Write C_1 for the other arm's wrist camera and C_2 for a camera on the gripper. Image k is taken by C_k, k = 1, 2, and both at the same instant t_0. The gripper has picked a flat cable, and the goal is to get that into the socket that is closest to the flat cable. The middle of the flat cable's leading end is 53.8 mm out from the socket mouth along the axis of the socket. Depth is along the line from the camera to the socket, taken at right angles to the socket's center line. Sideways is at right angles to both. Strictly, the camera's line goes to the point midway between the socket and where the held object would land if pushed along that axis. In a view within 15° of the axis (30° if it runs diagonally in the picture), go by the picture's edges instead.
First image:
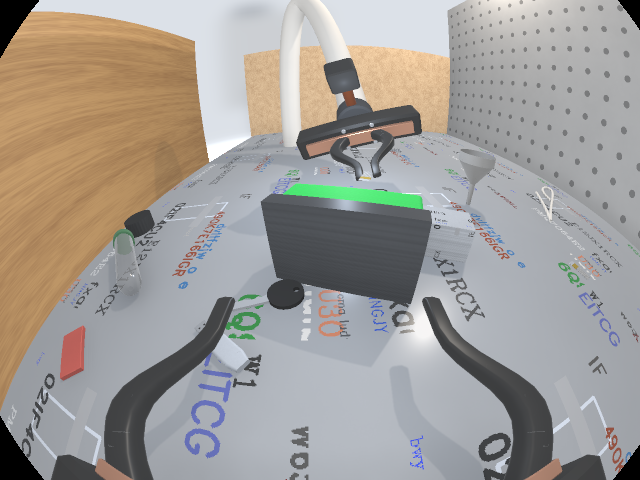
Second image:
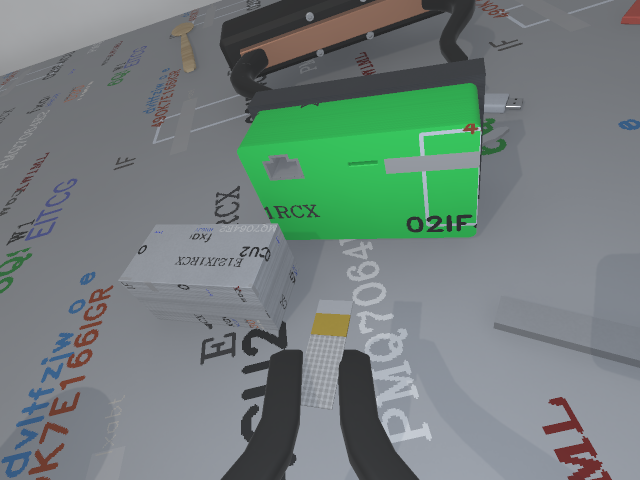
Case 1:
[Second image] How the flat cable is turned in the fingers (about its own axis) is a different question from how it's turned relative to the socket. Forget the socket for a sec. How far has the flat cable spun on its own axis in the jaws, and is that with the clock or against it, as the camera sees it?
16 degrees against the clock
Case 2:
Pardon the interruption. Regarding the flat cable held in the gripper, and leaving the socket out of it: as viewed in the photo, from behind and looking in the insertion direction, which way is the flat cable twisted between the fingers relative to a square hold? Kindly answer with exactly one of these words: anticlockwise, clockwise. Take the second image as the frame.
anticlockwise
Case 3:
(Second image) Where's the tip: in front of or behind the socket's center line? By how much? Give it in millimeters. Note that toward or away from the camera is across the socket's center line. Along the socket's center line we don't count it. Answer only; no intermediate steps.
2.1 mm behind
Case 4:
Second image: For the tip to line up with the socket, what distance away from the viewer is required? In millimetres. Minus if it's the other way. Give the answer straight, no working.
-2.1
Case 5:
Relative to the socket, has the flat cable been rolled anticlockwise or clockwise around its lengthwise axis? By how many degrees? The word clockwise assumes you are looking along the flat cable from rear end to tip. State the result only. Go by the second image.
1 deg anticlockwise
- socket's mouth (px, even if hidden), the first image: (348,204)
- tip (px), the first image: (363,180)
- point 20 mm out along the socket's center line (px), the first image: (355,192)
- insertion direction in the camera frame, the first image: [-0.31, 0.53, -0.79]
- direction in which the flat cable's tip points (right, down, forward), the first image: [-0.33, 0.52, -0.79]
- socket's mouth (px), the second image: (362,163)
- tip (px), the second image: (336,300)
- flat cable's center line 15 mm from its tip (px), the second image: (323,355)
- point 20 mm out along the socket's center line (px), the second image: (353,204)
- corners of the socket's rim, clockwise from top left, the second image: (348,163), (376,161), (377,164), (348,166)
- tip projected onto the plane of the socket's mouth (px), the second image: (363,169)
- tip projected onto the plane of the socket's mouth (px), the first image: (348,207)
